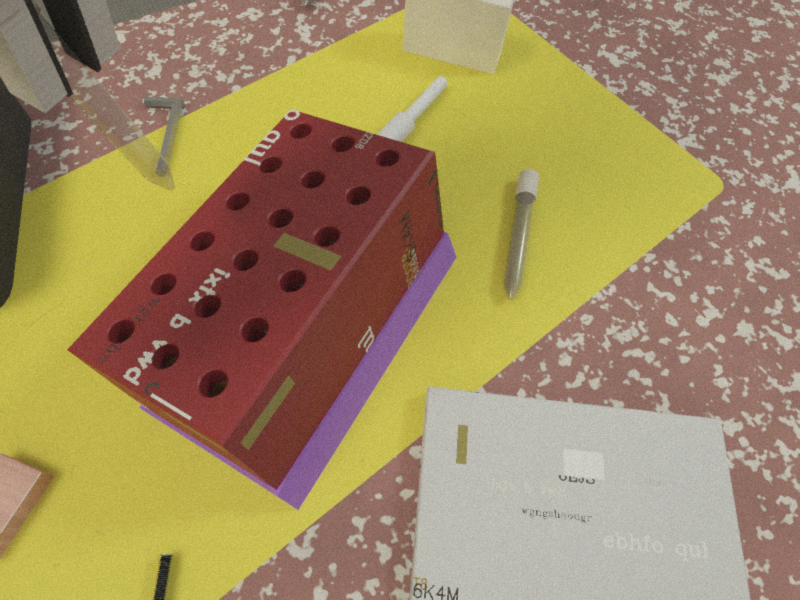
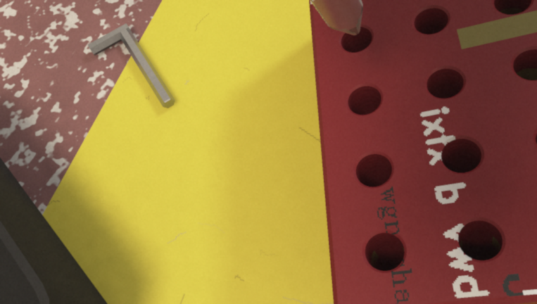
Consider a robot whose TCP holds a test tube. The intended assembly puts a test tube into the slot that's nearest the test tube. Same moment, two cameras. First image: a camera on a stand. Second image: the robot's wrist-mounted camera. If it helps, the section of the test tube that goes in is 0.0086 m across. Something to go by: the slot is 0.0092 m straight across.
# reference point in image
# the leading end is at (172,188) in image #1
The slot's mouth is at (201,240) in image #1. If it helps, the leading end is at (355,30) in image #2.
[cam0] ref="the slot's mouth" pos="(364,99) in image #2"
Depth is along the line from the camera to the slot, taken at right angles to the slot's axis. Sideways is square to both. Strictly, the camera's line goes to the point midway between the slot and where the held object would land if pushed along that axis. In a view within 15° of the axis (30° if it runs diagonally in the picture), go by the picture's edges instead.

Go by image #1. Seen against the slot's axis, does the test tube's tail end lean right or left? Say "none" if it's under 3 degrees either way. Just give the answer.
left
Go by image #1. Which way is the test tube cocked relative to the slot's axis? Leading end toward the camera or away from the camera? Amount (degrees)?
toward, 6 degrees
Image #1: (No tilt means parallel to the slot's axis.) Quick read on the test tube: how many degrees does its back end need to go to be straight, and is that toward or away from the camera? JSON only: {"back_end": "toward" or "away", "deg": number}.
{"back_end": "toward", "deg": 6}
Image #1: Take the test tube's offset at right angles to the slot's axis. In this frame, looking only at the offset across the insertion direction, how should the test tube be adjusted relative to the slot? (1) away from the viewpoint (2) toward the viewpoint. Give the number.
1
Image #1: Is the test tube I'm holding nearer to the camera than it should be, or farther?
It's nearer than it should be.
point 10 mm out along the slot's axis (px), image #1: (189,222)
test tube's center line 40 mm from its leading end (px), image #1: (80,85)
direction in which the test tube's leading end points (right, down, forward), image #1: [0.29, 0.53, 0.80]
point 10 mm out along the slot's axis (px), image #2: (356,79)
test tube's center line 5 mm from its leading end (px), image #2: (347,18)
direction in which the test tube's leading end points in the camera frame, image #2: [0.47, 0.33, 0.82]
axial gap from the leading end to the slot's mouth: 28 mm
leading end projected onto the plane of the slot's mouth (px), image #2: (376,96)
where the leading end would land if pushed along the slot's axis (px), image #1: (208,242)
